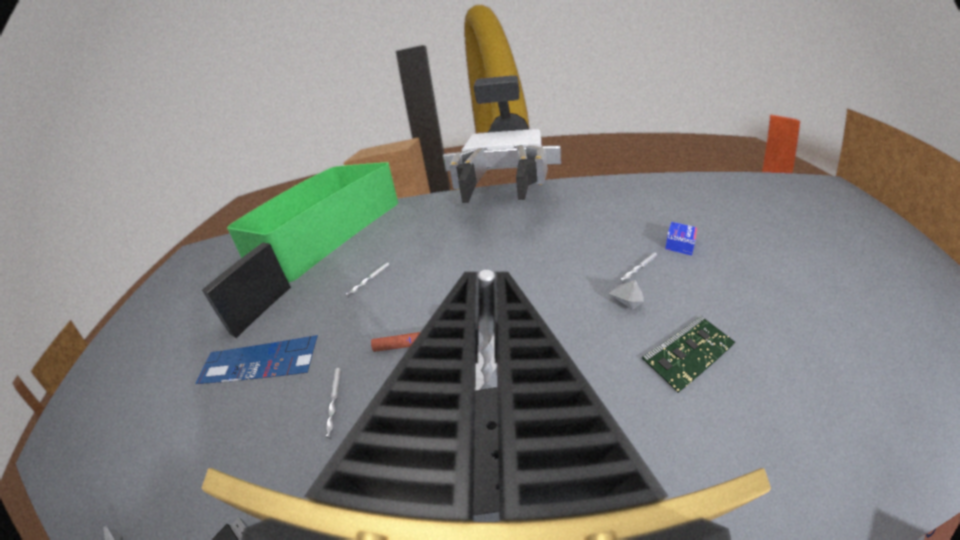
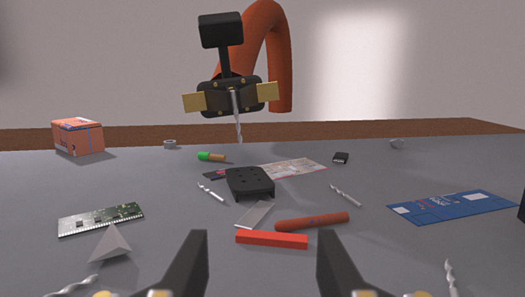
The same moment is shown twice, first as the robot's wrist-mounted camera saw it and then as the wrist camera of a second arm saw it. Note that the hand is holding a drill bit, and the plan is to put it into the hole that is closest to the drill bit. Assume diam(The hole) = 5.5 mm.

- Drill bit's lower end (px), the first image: (486, 379)
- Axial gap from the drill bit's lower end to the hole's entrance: 40.6 mm
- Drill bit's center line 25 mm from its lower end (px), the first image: (486, 340)
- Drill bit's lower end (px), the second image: (240, 144)
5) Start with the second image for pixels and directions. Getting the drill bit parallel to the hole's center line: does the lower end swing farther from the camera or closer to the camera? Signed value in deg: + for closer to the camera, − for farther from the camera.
-3
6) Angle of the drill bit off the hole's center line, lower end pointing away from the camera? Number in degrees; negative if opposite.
-3
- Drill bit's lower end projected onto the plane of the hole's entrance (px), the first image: (496, 425)
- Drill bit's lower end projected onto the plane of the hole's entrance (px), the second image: (241, 181)
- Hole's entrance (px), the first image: (491, 425)
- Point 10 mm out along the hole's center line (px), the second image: (243, 172)
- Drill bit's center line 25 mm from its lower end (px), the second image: (237, 120)
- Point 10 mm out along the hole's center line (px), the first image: (489, 415)
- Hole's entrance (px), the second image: (243, 181)
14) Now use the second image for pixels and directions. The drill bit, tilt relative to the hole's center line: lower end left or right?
Right
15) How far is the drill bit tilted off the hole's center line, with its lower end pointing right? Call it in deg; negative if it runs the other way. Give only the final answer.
+7
